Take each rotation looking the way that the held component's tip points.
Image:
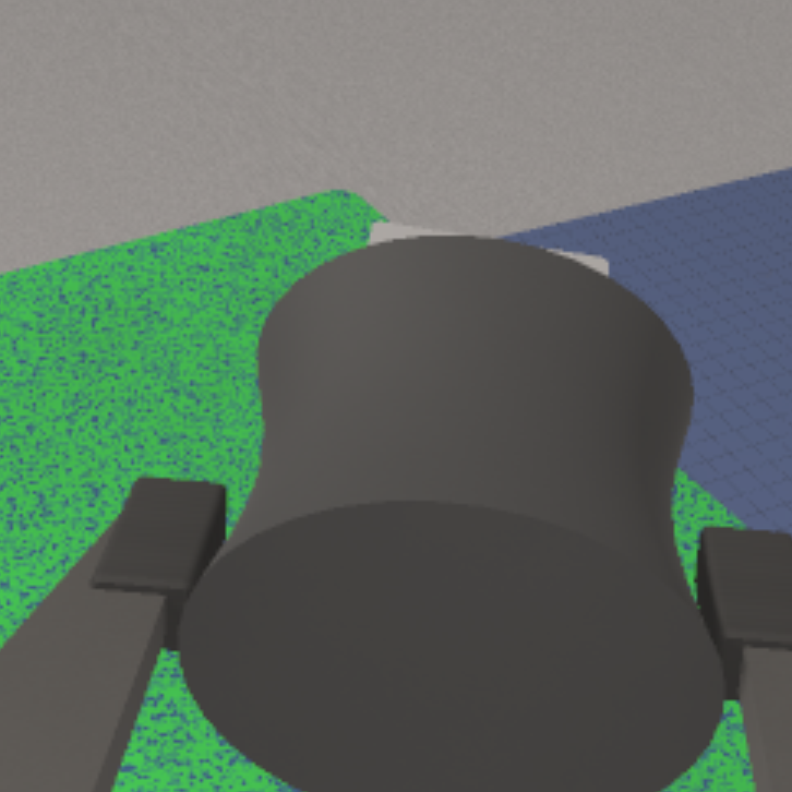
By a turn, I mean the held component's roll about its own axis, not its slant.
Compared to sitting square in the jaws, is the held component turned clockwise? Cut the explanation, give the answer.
yes
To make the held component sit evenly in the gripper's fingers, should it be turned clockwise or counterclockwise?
counterclockwise
